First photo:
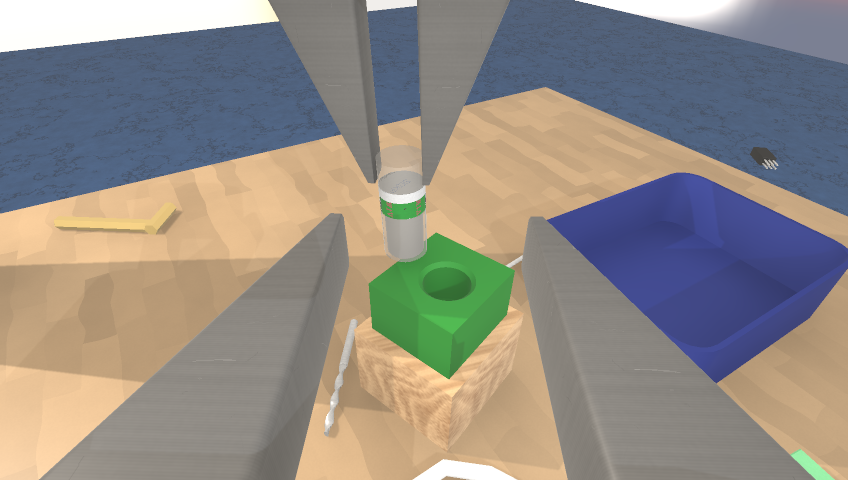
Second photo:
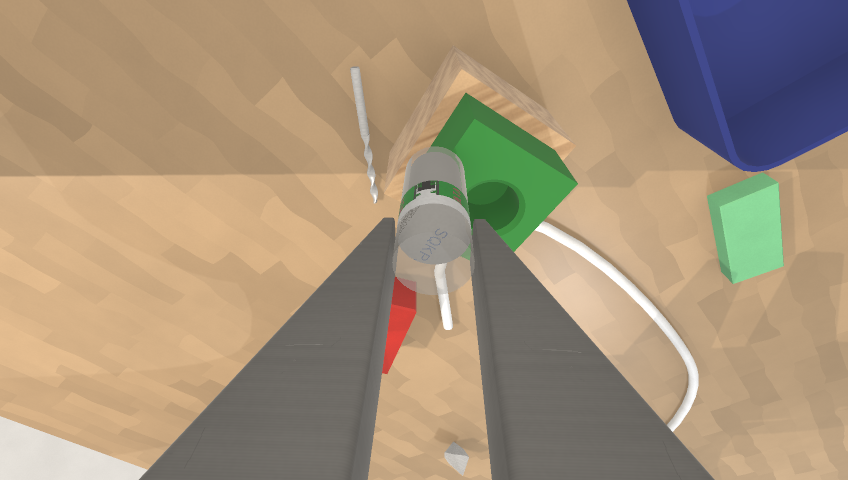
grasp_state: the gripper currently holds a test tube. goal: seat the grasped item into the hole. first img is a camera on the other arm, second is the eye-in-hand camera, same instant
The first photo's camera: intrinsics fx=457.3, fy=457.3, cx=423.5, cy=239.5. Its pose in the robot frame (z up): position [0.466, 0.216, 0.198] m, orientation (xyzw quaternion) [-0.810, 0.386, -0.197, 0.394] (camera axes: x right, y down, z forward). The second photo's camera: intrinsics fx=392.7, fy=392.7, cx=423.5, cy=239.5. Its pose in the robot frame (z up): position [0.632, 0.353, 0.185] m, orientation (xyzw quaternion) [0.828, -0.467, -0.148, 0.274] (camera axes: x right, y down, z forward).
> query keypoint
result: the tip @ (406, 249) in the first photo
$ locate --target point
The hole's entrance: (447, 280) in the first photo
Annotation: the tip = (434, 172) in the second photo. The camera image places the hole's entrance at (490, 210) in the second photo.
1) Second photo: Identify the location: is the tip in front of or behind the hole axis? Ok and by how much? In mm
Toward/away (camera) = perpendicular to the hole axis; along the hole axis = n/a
in front, 19 mm

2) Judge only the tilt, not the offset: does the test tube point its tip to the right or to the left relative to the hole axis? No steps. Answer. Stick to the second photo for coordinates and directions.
right

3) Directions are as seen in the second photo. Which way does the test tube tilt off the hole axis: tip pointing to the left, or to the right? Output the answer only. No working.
right

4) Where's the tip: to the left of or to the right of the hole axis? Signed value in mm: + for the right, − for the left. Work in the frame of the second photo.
-16

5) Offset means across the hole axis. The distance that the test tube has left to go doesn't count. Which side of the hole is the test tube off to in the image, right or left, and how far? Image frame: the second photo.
Left, 16 mm
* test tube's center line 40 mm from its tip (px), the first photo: (400, 169)
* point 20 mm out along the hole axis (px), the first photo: (449, 242)
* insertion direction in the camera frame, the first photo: [-0.01, 0.79, 0.61]
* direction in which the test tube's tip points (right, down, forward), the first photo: [0.03, 0.79, 0.61]
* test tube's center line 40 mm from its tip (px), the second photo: (433, 249)
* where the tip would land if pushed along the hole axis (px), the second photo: (434, 170)
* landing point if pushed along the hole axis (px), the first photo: (406, 252)
